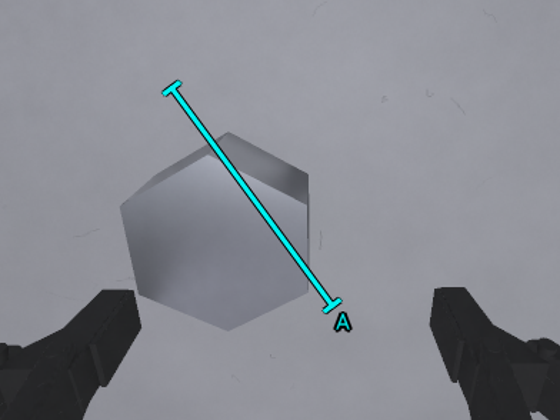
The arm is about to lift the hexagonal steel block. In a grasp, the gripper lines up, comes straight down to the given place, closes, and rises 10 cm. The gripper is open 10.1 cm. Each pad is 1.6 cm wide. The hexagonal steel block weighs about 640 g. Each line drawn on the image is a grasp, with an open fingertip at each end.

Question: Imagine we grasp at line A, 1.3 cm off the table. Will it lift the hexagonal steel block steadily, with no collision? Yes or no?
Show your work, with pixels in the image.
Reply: Open fingertips: (171, 88) and (332, 305)
Way in: clear.
The fingers overlap it by 1.4 cm from their tips.
Width at the pads: 5.8 cm
Once gripped, the pads press on it head-on.
Weight: about 640 g
Center of mass: (228, 231), 1.5 cm horizontally from the middle of where it's gripped
The pads can hold that.
Answer: Yes
